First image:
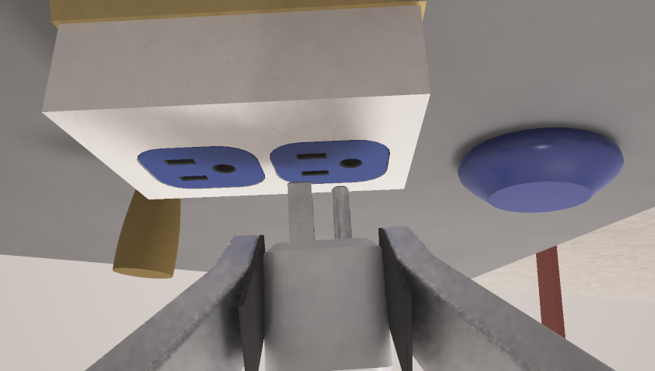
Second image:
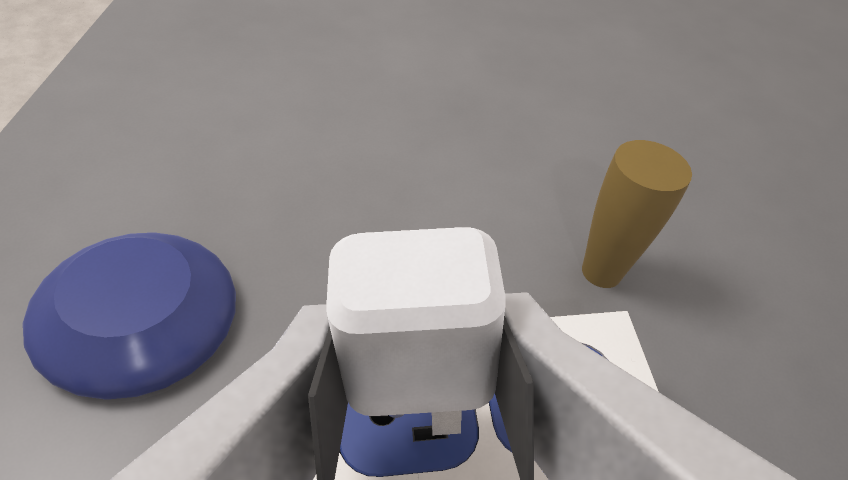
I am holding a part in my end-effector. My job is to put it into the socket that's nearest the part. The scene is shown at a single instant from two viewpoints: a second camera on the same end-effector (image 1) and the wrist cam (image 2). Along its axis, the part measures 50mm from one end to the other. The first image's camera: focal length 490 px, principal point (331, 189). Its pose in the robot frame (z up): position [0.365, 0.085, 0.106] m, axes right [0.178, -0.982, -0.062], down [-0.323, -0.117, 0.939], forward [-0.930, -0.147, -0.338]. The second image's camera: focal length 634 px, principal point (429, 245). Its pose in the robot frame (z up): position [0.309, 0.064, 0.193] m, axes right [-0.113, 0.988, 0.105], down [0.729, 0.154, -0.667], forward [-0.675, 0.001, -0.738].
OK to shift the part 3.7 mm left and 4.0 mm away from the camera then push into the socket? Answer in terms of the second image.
Not yet. Swing the part's back end 2° right, pivoting on its tip. Turn it 3° counterclockwise, as seen from its back end. Then make that move, and slide it straight in.
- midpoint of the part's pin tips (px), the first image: (318, 189)
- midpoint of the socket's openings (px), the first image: (330, 164)
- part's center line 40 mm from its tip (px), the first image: (327, 338)
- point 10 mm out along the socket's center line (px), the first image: (331, 196)
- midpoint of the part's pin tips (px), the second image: (422, 407)
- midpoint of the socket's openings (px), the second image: (406, 410)
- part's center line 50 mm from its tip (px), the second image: (414, 267)
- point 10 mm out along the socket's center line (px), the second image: (406, 390)
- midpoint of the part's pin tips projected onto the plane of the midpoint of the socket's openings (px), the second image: (421, 425)
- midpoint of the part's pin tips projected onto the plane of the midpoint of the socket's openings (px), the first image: (318, 158)
